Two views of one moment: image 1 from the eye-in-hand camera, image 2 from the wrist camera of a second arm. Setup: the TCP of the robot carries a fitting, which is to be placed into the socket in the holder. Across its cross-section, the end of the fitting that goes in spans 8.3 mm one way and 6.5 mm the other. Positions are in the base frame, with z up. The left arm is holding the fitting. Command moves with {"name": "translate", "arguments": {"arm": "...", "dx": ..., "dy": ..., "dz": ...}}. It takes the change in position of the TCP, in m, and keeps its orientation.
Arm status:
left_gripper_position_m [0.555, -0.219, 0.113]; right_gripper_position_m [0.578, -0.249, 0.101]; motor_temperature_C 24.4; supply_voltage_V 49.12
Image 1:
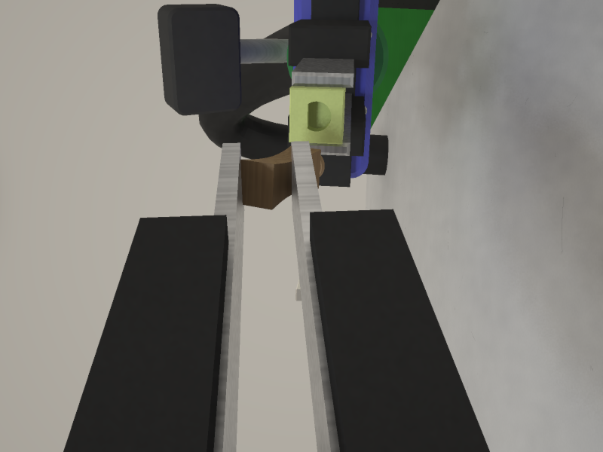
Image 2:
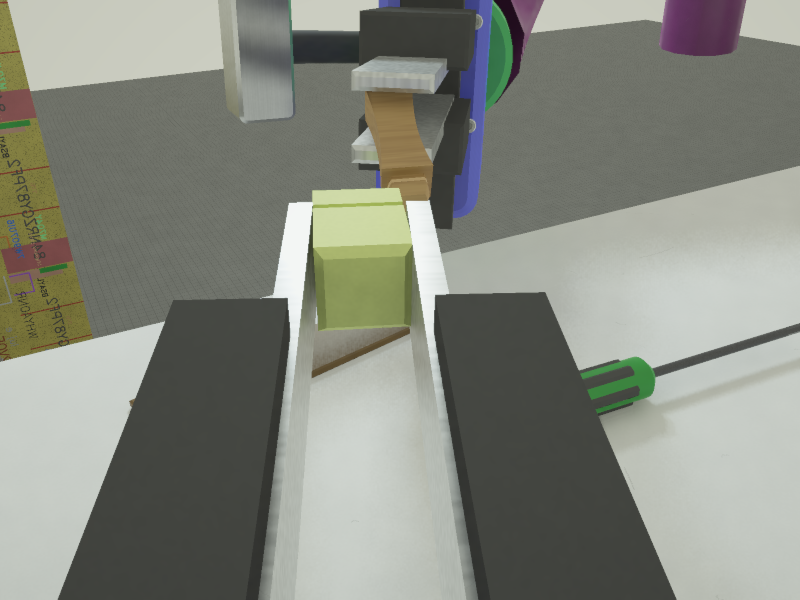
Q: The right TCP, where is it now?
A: [0.578, -0.249, 0.101]
